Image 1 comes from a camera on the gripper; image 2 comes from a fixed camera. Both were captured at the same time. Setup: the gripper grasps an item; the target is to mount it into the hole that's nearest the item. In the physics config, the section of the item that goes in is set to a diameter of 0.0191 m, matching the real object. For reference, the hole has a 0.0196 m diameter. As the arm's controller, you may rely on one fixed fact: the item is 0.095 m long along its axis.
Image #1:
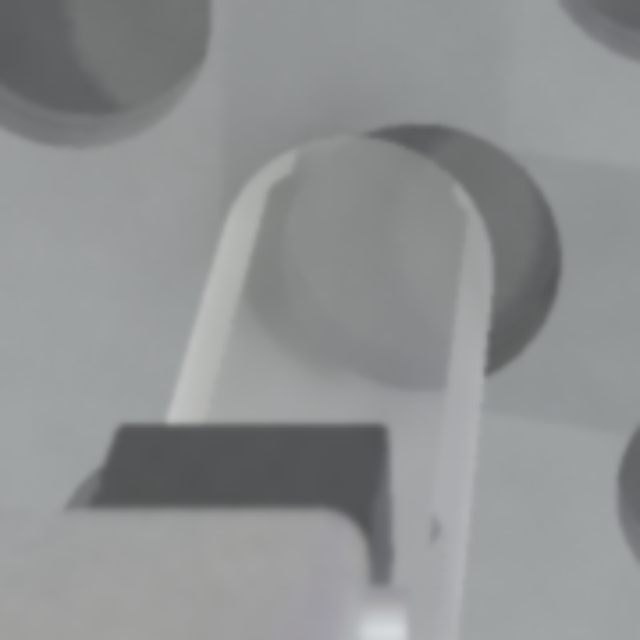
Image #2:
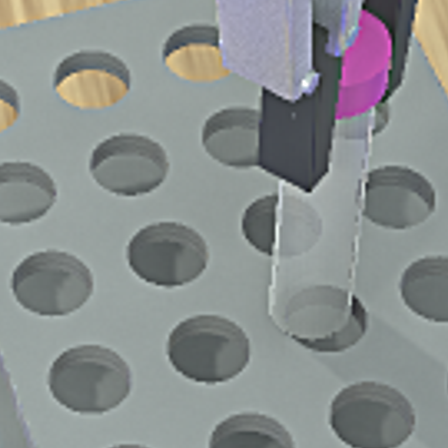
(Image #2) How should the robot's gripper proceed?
Shift the item 4.1 mm to the right and 1.8 mm toward the viewer. Then slide it straight in.
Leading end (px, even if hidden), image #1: (357,263)
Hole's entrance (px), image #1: (421,260)
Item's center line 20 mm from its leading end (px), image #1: (335,376)
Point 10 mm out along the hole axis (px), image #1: (415,311)
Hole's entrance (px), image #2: (325,318)
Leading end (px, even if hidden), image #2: (309,309)
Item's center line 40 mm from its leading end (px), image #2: (320,206)
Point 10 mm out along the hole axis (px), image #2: (329,293)
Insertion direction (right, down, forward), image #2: [0.04, 0.59, 0.81]
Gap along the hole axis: 0.4 mm
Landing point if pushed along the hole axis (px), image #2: (309,310)
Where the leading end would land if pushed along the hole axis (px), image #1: (357,261)
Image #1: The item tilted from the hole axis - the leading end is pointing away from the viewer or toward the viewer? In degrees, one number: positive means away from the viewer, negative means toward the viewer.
-1
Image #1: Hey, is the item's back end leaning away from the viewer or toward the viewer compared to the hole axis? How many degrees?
Away, 1°
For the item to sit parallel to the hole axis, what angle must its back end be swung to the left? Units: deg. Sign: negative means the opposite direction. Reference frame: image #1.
-1
